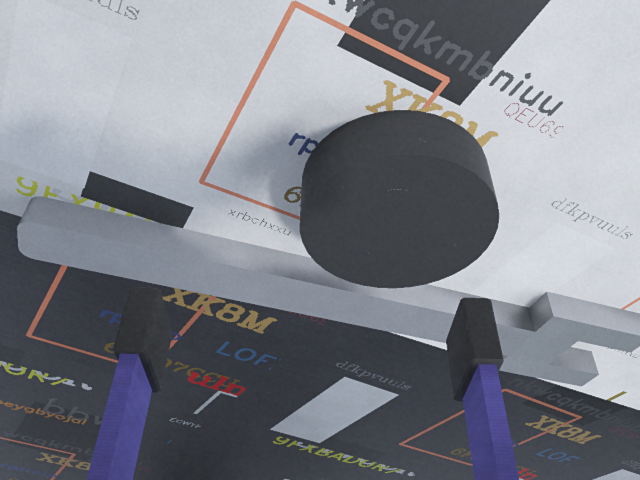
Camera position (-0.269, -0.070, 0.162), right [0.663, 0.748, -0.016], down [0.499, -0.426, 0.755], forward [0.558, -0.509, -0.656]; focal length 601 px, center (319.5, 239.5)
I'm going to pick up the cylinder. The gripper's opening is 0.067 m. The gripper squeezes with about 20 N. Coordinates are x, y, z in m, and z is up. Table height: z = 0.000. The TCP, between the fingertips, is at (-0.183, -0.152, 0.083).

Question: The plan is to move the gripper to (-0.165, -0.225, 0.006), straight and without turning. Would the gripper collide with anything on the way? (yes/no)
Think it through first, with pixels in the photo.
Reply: Path of the gripper's tip: (310, 315) to (208, 239)
Height above the table: 0.083 m to 0.006 m
After 0.086 m, a finger hits the cylinder at (316, 237).
Answer: yes
